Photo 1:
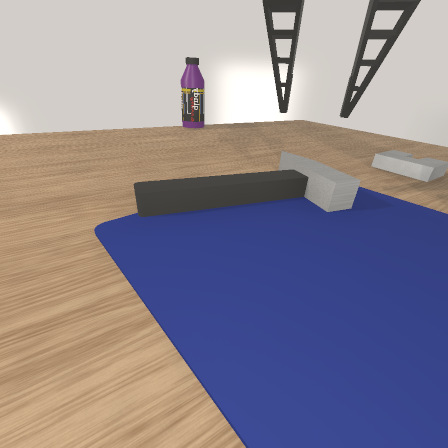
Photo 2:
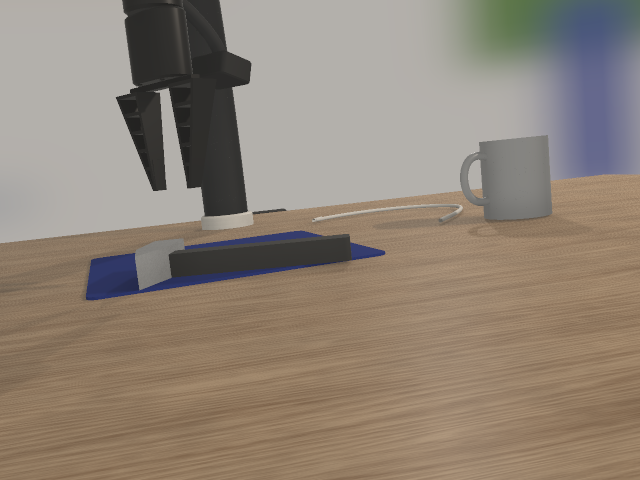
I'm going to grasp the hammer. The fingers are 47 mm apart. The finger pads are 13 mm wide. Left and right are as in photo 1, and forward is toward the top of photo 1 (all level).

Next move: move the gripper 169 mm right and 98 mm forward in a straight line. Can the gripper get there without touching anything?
Yes
